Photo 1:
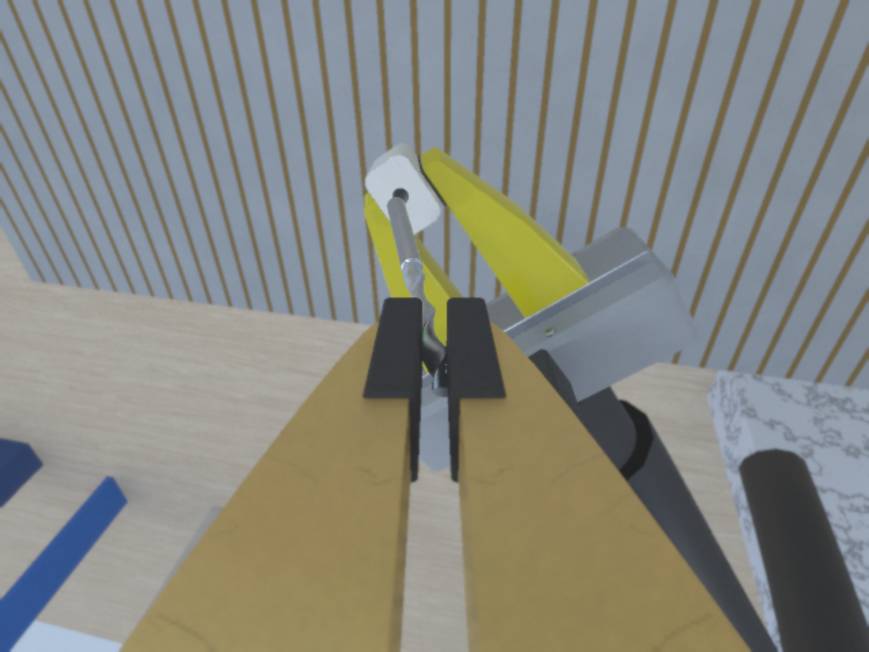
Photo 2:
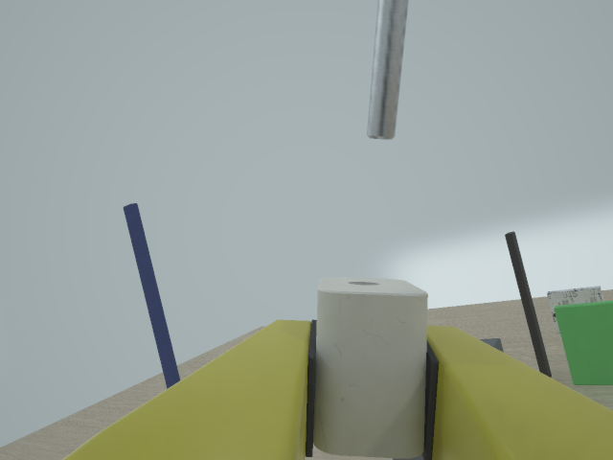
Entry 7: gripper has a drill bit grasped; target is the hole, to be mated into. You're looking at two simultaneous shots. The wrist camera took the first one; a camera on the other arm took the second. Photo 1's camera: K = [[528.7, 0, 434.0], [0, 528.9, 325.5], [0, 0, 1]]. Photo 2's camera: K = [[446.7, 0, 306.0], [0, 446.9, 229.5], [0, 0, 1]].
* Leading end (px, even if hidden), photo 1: x=395, y=204
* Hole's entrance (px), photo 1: x=400, y=196
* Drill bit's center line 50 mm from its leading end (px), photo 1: x=421, y=303
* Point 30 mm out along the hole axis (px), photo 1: x=394, y=221
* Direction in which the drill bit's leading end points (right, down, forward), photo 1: [-0.17, -0.63, 0.76]
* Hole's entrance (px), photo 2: x=363, y=283
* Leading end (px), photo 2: x=380, y=138
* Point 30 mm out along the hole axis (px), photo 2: x=368, y=123
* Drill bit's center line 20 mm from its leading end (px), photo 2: x=390, y=28
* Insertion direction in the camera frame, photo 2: [-0.03, 1.00, -0.02]
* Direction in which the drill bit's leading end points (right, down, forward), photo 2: [-0.05, 0.97, 0.25]
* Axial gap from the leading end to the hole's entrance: 28.0 mm
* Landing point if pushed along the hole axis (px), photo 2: x=376, y=282
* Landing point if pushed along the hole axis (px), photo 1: x=401, y=183
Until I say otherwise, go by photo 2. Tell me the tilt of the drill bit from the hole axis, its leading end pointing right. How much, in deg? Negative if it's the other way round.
-3
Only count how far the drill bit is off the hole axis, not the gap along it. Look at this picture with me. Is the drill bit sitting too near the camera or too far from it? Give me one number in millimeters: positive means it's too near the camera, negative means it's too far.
-3.8 mm
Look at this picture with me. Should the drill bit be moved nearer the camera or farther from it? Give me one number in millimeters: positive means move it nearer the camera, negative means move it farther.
+3.8 mm
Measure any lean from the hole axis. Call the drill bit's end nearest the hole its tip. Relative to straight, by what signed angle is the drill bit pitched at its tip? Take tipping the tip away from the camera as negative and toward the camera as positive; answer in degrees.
-15°
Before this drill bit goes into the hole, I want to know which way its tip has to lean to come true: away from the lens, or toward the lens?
Toward the lens
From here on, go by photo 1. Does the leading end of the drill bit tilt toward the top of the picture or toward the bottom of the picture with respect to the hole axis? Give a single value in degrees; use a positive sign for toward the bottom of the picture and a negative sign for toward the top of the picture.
-12
